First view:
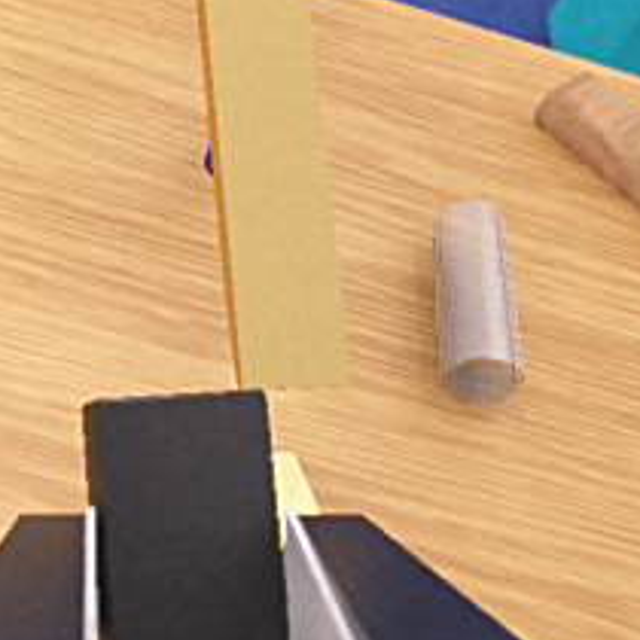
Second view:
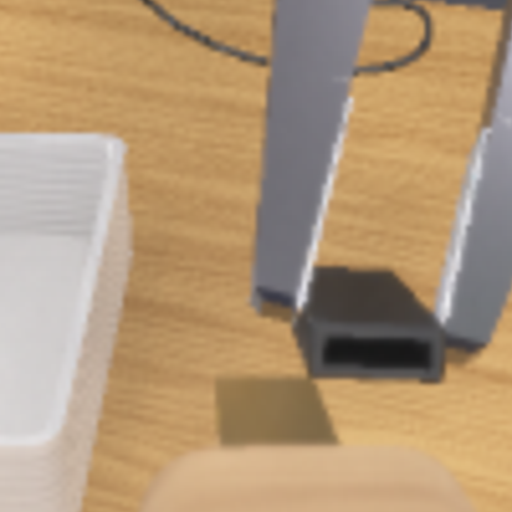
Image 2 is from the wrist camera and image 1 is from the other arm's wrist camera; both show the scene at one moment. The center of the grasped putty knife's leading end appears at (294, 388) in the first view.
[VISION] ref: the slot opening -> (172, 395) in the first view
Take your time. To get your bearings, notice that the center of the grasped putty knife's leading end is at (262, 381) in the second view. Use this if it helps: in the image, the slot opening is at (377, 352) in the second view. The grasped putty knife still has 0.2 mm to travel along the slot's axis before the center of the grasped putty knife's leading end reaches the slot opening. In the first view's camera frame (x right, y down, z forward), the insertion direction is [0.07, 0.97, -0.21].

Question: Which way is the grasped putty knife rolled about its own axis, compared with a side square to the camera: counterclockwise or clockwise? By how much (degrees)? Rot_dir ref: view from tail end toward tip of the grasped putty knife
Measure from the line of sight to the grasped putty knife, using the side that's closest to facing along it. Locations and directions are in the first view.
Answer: 25 degrees counterclockwise

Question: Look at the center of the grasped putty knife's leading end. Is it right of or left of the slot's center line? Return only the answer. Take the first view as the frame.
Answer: Right

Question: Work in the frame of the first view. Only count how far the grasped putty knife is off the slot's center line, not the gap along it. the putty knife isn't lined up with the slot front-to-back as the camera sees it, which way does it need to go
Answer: forward, toward the camera
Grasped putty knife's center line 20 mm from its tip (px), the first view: (269, 160)
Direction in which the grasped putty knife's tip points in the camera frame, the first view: [0.07, 0.97, -0.21]
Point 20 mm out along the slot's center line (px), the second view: (400, 387)
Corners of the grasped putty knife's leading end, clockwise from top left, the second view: (214, 376), (310, 375), (310, 385), (214, 386)
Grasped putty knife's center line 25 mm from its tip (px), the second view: (273, 430)
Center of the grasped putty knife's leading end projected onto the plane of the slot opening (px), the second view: (262, 381)
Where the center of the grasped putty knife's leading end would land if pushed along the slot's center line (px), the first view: (294, 390)

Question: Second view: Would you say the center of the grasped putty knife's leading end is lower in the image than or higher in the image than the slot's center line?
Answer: Lower
